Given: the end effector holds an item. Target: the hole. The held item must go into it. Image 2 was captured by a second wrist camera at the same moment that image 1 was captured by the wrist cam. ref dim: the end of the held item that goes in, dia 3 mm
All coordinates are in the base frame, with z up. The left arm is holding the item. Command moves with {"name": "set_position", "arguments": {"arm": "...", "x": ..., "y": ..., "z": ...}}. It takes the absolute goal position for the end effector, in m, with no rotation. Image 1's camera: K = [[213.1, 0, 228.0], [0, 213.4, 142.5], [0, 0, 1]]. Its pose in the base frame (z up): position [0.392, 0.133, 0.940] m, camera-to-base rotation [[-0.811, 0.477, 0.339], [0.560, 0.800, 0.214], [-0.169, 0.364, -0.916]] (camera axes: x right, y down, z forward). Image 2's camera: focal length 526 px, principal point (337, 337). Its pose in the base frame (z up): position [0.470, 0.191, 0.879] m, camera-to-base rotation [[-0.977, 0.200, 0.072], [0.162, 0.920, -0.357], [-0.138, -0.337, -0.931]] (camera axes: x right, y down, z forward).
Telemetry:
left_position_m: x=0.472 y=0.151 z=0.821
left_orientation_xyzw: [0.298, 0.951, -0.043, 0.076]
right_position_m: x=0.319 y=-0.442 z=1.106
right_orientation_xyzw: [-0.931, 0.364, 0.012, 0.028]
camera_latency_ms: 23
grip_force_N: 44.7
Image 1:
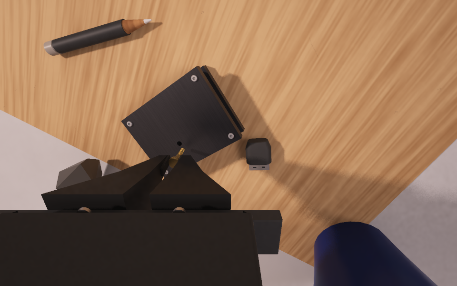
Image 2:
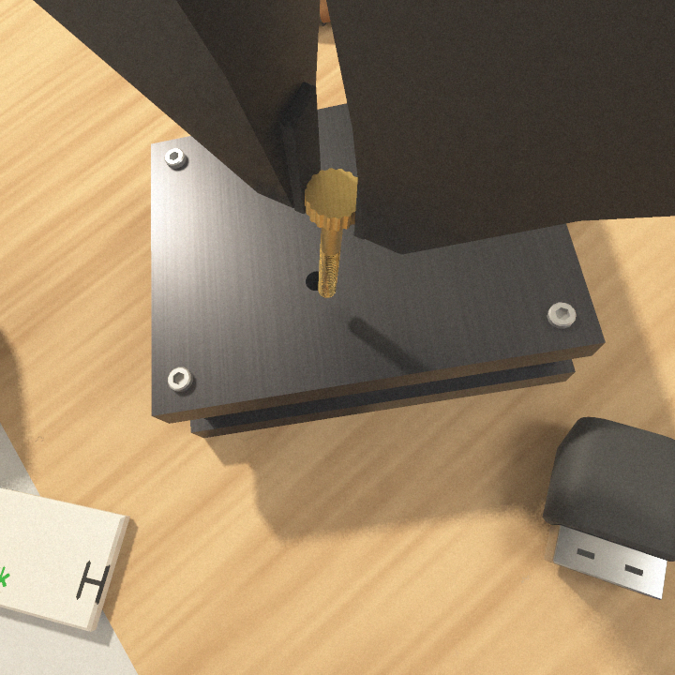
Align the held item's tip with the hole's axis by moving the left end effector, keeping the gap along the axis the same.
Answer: {"name": "set_position", "arguments": {"arm": "left", "x": 0.474, "y": 0.146, "z": 0.821}}

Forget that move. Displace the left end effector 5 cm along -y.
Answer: {"name": "set_position", "arguments": {"arm": "left", "x": 0.472, "y": 0.101, "z": 0.821}}
